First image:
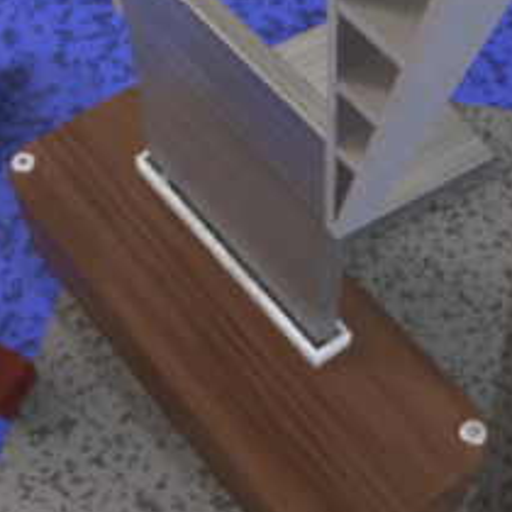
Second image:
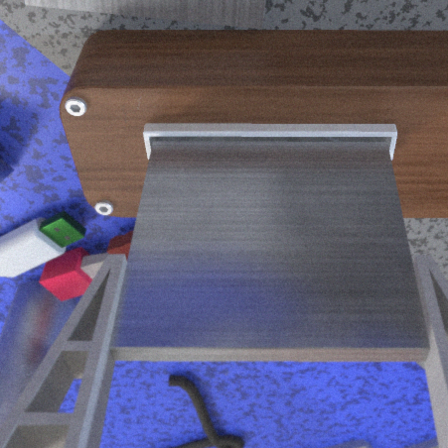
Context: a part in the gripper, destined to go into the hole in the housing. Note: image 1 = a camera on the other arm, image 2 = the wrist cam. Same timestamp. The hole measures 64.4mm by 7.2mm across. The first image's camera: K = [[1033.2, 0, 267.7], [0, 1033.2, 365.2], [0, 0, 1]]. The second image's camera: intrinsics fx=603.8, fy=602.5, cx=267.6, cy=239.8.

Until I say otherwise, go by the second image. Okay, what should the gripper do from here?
It's lined up and straight, so guide it straight in.
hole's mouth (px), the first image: [238, 241]
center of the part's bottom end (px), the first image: [238, 240]
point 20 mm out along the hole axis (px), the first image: [235, 186]
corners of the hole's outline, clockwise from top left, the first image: [143, 158], [168, 143], [343, 332], [316, 351]
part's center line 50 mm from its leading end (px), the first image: [229, 82]
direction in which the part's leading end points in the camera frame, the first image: [0.01, 0.46, 0.89]
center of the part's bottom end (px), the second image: [270, 148]
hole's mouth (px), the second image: [270, 147]
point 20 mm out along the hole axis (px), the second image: [270, 198]
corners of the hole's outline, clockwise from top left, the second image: [148, 136], [392, 136], [388, 158], [152, 157]
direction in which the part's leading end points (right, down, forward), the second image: [0.00, -0.73, 0.68]
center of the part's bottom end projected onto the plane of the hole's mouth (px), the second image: [270, 147]
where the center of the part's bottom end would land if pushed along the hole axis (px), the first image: [238, 241]

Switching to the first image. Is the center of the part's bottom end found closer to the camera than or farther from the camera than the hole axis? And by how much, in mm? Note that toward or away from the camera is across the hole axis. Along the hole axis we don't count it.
0 mm
